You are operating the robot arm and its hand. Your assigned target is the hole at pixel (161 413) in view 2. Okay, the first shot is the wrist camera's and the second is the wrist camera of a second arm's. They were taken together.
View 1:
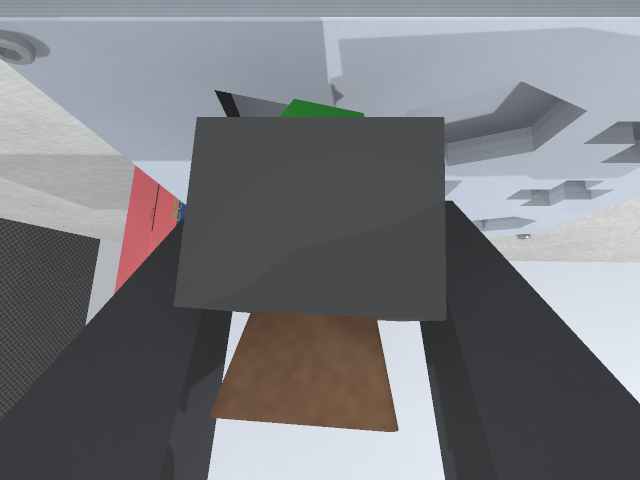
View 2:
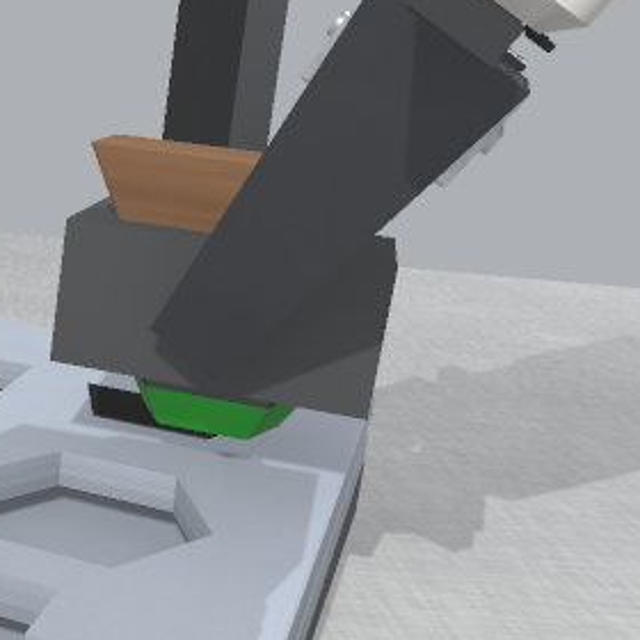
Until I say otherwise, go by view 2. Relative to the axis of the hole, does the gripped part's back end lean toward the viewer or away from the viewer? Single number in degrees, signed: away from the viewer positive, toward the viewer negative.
3

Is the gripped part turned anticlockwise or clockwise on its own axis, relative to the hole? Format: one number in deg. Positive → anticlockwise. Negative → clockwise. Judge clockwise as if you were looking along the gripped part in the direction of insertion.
5

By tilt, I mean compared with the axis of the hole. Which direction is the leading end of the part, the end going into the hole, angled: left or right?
left

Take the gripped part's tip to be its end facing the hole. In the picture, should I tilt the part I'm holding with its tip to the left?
No

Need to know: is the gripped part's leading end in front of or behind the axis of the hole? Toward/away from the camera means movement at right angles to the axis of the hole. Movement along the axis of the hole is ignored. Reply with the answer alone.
in front

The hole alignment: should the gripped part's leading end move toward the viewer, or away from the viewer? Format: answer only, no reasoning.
away

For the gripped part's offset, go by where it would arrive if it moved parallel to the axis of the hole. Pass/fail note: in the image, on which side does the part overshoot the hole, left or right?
Right

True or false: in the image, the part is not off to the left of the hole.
True

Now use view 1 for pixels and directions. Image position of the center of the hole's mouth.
(273, 133)

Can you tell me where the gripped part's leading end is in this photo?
(333, 132)

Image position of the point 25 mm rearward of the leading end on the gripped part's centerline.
(327, 246)

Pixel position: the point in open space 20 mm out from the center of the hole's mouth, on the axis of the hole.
(271, 211)

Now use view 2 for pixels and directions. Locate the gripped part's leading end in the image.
(205, 421)

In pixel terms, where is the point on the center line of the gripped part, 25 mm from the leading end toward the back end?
(225, 300)

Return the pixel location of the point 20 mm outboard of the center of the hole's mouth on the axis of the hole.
(171, 324)

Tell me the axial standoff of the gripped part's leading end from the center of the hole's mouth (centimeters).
0.57

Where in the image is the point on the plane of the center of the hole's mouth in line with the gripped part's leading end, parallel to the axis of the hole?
(202, 448)

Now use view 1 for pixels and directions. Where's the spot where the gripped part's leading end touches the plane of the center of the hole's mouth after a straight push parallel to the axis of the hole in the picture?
(333, 108)

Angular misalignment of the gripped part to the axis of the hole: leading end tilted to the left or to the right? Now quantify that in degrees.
3° right

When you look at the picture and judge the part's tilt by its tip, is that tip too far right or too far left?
The tip is too far right.
